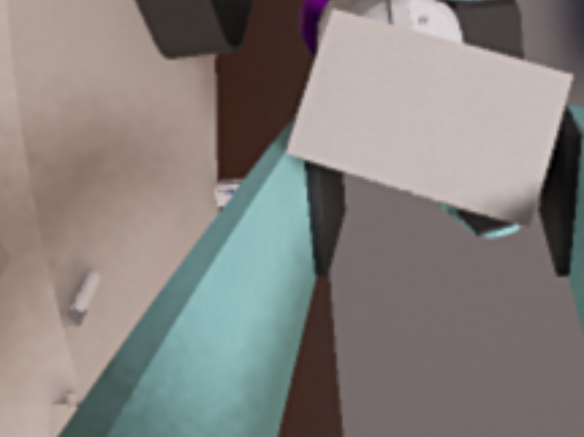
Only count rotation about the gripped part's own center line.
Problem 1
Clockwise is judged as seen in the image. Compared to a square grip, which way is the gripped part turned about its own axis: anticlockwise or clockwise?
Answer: clockwise
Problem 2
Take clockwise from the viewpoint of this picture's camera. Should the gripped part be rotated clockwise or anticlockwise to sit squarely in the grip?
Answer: anticlockwise
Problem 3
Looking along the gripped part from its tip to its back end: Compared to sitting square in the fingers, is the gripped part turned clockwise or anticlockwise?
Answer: anticlockwise
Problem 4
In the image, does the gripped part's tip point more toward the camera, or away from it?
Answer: away
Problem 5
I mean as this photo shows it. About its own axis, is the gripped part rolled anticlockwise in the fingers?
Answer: no
